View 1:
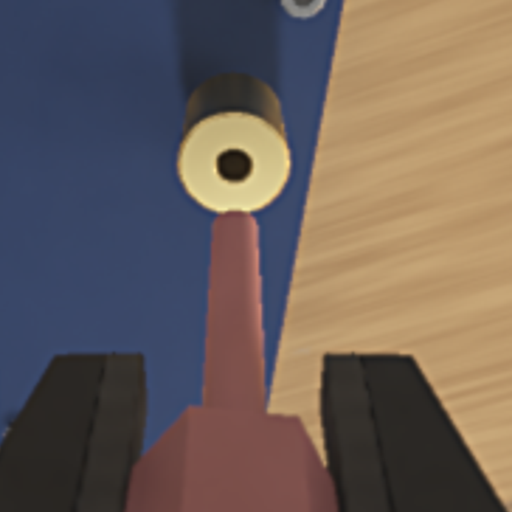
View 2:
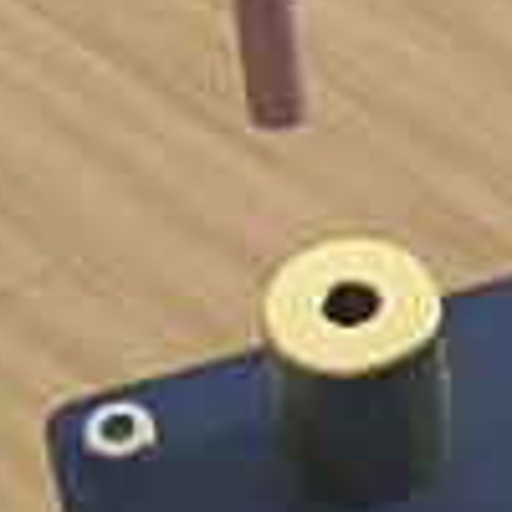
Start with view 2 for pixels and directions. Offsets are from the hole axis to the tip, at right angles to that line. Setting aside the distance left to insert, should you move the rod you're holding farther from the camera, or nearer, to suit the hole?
Farther
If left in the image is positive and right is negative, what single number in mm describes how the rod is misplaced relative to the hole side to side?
+3.3 mm
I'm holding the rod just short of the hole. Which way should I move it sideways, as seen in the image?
Right.
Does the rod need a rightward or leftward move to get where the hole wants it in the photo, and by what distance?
Rightward, 3.3 mm
